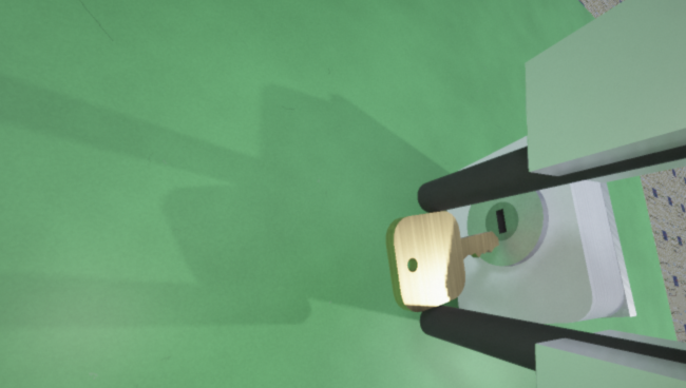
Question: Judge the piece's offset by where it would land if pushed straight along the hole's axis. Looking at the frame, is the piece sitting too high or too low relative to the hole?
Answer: Too low

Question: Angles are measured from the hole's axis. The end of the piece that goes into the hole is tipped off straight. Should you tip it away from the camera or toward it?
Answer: toward

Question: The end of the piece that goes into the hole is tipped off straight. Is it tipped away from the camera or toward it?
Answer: away

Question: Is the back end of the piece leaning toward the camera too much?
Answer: Yes

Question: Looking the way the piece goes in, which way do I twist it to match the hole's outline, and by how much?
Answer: Counterclockwise, 10°

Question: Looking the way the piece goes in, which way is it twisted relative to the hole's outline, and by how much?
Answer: Clockwise, 10°

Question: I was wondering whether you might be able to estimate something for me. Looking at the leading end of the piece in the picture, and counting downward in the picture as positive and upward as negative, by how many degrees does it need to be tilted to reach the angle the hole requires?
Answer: +12°
